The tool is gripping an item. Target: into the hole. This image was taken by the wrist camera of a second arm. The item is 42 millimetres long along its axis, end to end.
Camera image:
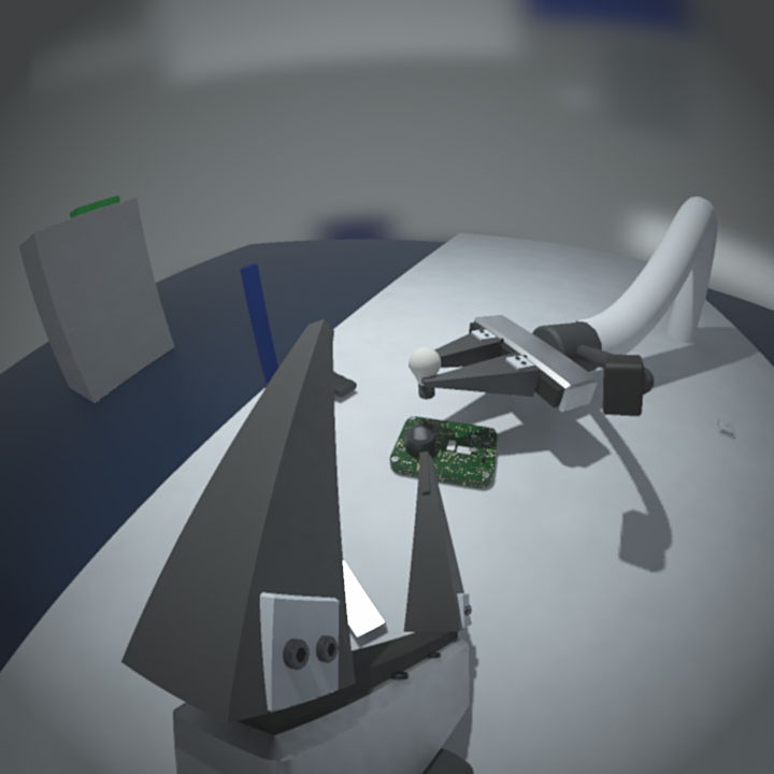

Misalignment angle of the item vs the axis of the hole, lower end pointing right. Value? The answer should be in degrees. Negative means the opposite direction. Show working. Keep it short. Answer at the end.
Lower end at x=426, y=395
30 mm back along its center line: x=424, y=362
If it were straight, that would be at x=427, y=363
The difference has a component of 2.6 px left
At about 1.3 px/mm, that's 2.6 / 1.3 = 2.0 mm
Its upper end leans asin(2.0 / 30) = 4° that way, so its lower end points right
So: 4
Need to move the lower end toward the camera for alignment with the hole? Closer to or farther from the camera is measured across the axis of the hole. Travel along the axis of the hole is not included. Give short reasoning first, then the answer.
Lower end at x=426, y=395, hole at x=420, y=433
Gap along the axis ≈ 18.3 mm
Pushed straight in, it lands at x=426, y=413
Its miss has a component of 20.5 px away from the camera
Scale that way ≈ 0.78 px/mm
Offset = 20.5 / 0.78 = 26.3 mm
So: yes
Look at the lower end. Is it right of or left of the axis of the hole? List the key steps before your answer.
Lower end at x=426, y=395, hole at x=420, y=433
Gap along the axis ≈ 18.3 mm
Pushed straight in, it lands at x=426, y=413
Its miss has a component of 5.6 px right
Scale that way ≈ 1.23 px/mm
Offset = 5.6 / 1.23 = 4.6 mm
So: right
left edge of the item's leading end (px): x=418, y=395
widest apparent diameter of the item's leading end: 16 px
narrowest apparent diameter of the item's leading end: 9 px
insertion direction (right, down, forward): [0.05, 0.83, 0.55]
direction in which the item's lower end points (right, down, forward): [0.11, 0.85, 0.52]
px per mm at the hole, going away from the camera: 0.8
